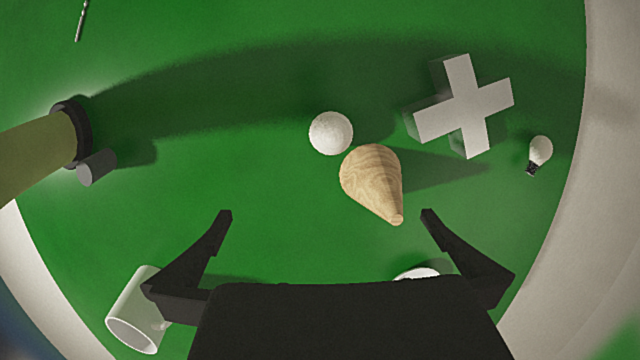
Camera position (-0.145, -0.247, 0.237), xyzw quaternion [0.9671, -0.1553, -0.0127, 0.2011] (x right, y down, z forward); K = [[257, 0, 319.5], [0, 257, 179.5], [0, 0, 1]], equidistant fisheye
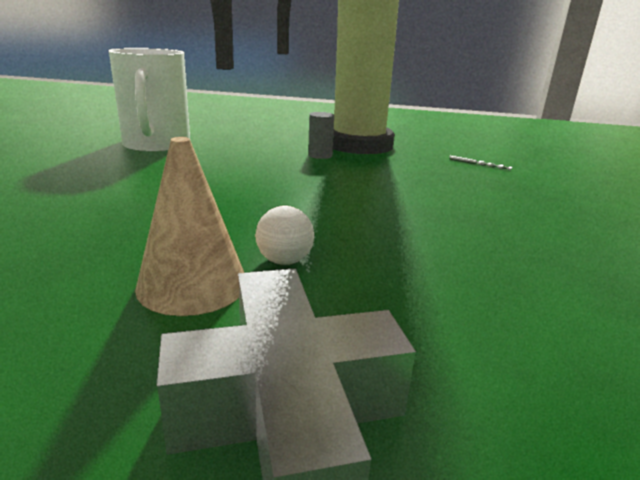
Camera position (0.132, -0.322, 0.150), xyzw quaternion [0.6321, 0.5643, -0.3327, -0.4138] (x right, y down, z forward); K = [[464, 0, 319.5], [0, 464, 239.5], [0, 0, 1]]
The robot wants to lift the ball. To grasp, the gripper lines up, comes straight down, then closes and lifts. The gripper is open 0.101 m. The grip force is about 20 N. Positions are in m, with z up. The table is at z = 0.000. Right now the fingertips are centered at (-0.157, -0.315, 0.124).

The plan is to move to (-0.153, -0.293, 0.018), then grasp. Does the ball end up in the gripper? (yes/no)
yes

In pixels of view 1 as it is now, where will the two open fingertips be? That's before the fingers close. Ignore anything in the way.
(259, 129) and (373, 130)
